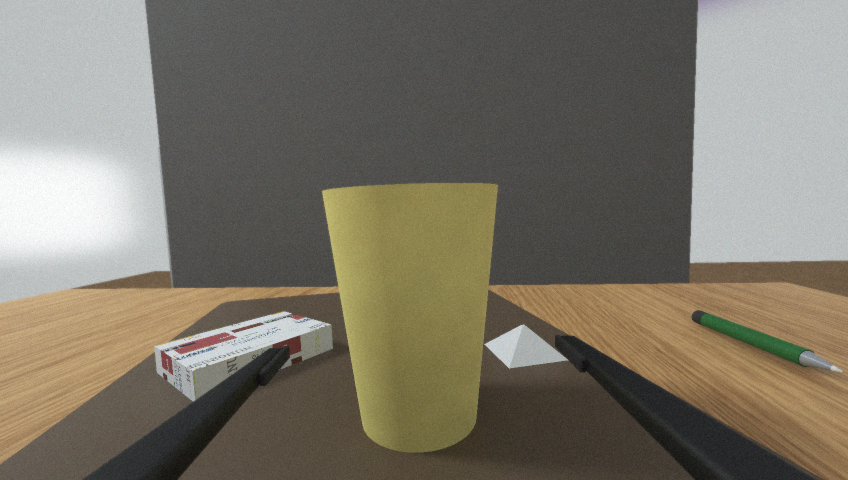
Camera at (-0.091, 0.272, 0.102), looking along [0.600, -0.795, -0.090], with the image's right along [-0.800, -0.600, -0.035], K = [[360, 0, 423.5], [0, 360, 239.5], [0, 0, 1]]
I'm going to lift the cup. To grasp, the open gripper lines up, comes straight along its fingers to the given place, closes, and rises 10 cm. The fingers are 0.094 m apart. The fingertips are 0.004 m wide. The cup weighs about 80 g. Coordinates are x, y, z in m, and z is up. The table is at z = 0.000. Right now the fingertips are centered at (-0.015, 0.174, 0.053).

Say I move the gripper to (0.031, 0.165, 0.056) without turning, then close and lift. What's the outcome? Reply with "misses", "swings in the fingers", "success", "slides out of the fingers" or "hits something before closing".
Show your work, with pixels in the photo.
Open fingertips: (249, 316) and (458, 308)
Their height above the table: 0.056 m
Way in: a finger hits the cup at (463, 314).
Answer: hits something before closing
